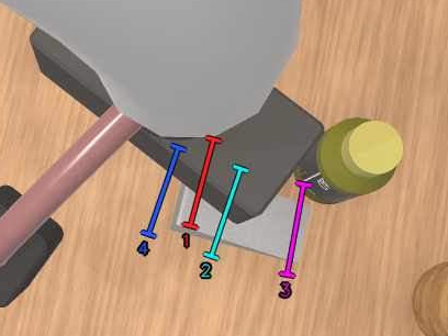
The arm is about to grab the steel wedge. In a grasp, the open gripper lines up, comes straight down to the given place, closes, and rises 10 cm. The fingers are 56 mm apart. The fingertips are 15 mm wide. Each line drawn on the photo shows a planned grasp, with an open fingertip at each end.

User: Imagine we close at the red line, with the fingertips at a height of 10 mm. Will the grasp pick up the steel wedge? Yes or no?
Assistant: No
